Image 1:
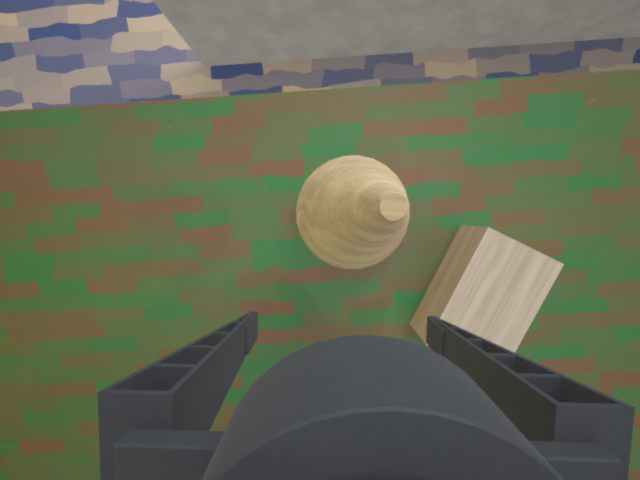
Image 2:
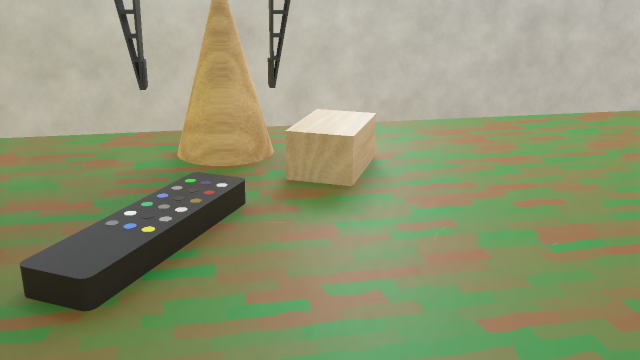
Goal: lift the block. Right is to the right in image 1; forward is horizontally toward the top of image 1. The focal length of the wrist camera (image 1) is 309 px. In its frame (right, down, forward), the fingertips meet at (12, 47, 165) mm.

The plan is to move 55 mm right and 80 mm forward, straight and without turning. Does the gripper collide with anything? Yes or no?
Yes

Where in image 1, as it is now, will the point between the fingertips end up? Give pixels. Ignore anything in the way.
(450, 176)

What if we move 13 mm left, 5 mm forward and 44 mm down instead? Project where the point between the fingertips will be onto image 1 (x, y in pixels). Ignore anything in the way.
(319, 296)

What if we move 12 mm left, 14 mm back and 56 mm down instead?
(321, 318)

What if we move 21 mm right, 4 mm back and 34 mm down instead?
(371, 314)

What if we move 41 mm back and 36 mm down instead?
(338, 368)

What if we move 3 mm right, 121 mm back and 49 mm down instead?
(341, 466)

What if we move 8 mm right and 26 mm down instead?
(351, 312)

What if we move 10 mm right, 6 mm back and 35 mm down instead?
(354, 316)
